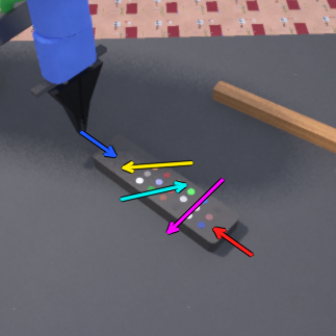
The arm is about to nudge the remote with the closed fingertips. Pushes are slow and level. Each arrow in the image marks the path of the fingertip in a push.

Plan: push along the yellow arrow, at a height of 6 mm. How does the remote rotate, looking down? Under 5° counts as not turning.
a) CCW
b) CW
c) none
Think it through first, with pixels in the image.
The push goes from (191, 163) to (123, 167).
In the image, it goes mostly left.
The center of mass is at (162, 189).
The push's line passes above the center of mass.
Pushing left, above the center of mass, turns it counterclockwise.
Answer: a
